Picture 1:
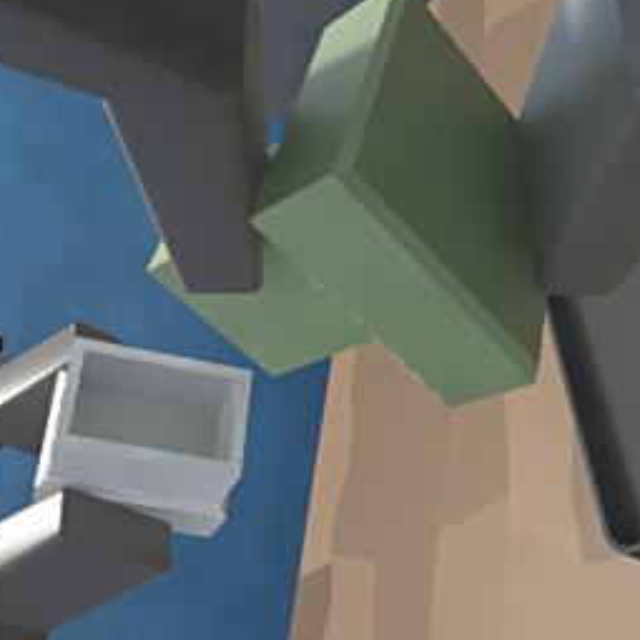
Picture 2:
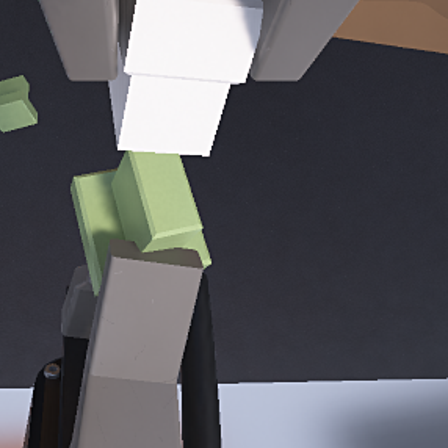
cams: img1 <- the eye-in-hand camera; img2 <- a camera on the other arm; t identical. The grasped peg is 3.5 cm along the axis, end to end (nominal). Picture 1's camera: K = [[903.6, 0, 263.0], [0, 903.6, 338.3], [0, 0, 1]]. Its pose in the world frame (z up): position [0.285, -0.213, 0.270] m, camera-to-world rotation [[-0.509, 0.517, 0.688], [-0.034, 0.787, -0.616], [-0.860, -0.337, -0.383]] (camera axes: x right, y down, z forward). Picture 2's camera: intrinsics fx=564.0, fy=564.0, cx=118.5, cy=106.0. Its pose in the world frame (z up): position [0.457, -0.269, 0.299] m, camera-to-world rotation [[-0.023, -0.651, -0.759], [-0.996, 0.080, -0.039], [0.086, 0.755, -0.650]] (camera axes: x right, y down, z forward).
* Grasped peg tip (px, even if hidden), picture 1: (222, 293)
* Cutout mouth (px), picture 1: (157, 405)
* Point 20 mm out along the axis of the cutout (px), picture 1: (183, 341)
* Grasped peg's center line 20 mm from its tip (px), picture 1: (351, 230)
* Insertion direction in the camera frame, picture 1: [-0.25, 0.42, 0.87]
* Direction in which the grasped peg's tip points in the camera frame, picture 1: [-0.69, 0.28, 0.67]
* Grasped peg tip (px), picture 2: (165, 185)
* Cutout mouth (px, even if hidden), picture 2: (153, 110)
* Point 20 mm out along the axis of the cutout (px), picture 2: (135, 193)
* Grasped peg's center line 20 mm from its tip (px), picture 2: (145, 213)
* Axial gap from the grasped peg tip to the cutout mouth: 20.7 mm
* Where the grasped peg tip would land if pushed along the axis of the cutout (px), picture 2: (186, 102)
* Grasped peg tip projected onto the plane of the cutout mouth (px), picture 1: (190, 364)
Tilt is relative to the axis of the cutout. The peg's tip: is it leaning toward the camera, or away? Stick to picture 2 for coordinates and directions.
toward
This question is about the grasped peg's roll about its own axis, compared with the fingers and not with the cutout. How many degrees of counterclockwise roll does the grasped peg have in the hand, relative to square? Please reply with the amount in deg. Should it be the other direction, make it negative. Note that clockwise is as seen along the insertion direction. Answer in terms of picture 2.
-19
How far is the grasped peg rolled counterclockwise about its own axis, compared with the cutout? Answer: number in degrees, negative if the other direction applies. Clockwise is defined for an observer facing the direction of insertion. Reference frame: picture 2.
-14
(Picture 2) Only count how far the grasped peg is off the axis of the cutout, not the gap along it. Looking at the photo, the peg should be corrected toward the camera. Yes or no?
Yes
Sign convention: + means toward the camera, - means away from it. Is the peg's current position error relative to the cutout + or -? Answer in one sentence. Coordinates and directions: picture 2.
The error is -.
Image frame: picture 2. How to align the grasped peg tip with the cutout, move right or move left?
Left
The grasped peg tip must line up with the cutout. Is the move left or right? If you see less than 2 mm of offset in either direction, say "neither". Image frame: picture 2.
Left
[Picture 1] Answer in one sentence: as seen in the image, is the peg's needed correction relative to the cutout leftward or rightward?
Its needed correction is leftward.
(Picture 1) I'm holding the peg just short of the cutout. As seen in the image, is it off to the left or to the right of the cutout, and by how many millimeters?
To the right, 1.9 mm
